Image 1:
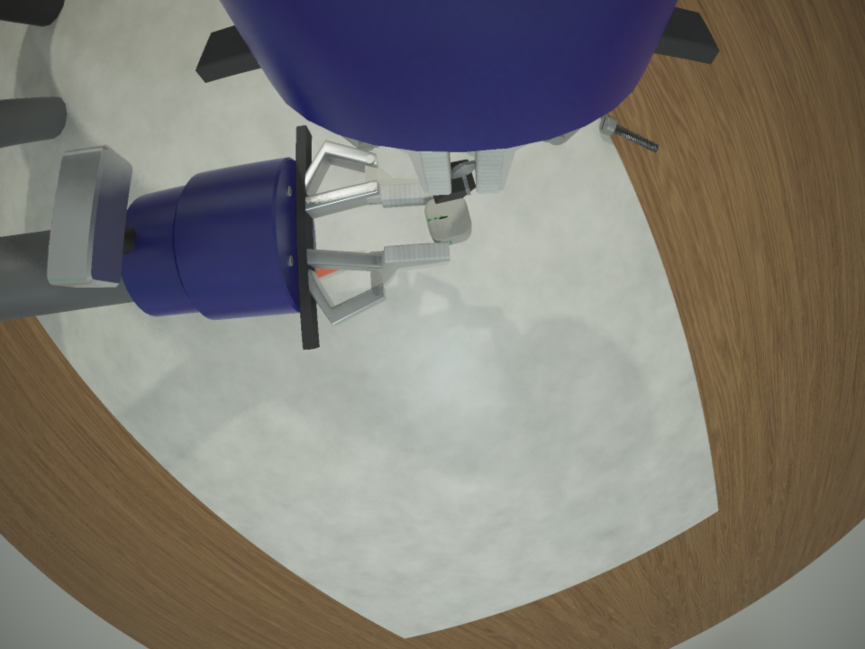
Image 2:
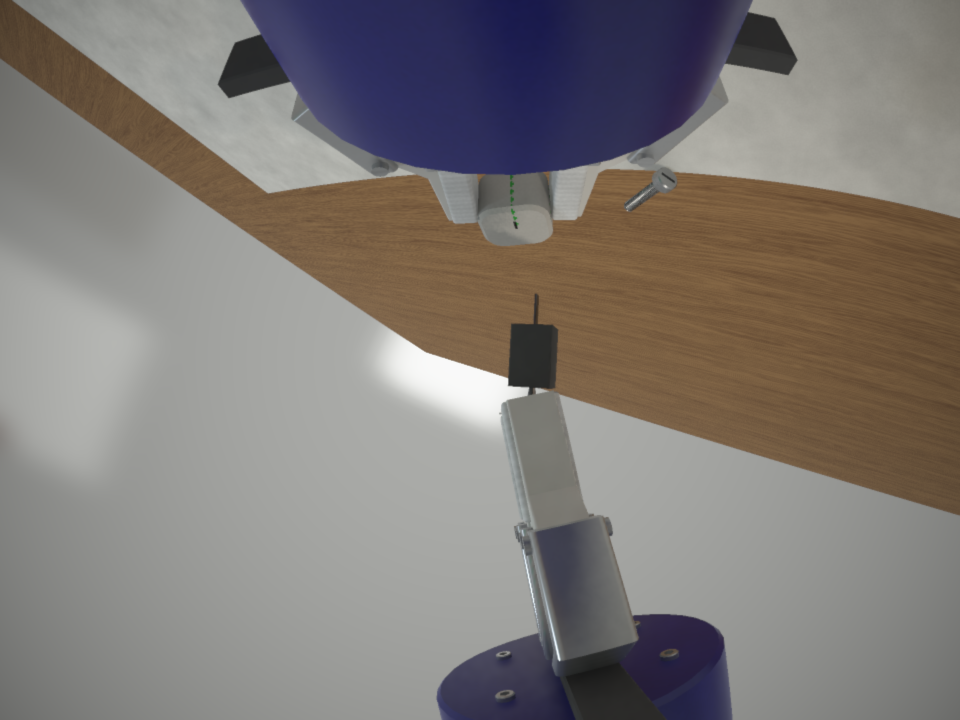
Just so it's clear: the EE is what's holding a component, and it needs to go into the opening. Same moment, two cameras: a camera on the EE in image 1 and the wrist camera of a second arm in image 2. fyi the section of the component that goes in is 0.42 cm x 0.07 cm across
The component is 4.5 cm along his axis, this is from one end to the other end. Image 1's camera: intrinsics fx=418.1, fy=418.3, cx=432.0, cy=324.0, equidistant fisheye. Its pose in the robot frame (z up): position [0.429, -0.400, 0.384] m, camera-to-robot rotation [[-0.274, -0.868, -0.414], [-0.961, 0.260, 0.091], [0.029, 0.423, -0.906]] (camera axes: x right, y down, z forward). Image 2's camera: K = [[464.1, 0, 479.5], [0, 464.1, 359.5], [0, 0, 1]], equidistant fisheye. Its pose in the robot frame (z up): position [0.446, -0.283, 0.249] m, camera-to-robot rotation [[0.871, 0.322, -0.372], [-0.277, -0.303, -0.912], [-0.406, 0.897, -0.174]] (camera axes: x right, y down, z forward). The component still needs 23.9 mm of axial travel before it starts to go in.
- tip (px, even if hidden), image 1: [441, 192]
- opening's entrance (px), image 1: [443, 217]
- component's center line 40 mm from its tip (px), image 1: [466, 166]
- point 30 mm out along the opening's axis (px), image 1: [439, 202]
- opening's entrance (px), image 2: [515, 225]
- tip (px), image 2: [536, 294]
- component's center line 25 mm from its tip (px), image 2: [532, 381]
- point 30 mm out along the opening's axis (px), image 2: [516, 312]
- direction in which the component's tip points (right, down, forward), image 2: [0.06, -1.00, 0.04]
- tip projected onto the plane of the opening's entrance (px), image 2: [534, 226]
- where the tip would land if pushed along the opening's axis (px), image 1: [444, 205]
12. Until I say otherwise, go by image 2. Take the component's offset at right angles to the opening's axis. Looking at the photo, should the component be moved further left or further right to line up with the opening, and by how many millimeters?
Further left, 6 mm
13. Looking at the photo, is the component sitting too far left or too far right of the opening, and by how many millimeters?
Too far right, 6 mm
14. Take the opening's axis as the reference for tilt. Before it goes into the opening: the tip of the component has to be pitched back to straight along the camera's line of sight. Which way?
Away from the lens
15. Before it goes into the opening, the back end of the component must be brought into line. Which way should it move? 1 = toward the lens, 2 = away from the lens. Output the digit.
1
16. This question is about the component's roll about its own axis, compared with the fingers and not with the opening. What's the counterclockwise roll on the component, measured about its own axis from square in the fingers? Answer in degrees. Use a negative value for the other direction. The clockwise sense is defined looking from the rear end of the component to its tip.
14
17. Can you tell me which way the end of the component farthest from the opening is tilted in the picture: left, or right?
Left
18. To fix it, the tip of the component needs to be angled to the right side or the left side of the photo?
It needs to be angled to the left side.
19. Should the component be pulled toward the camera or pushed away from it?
pulled
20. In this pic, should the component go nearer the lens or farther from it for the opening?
Nearer
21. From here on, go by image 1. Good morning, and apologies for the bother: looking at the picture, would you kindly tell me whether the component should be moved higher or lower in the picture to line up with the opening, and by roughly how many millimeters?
Lower, by 6 mm
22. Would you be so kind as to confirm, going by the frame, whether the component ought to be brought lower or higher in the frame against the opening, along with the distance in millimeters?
Lower, 6 mm
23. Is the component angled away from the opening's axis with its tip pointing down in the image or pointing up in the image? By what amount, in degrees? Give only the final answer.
up, 2°
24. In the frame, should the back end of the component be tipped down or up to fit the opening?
up
